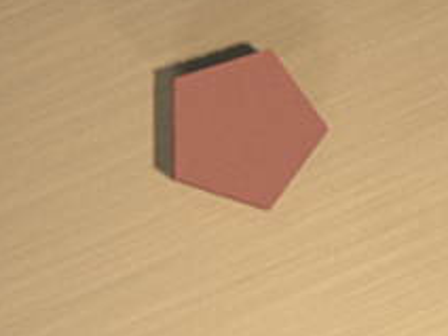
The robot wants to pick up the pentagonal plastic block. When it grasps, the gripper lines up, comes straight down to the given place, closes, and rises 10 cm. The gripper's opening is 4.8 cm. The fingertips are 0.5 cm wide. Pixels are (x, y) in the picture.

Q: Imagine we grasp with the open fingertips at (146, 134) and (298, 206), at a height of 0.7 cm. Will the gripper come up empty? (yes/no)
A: no
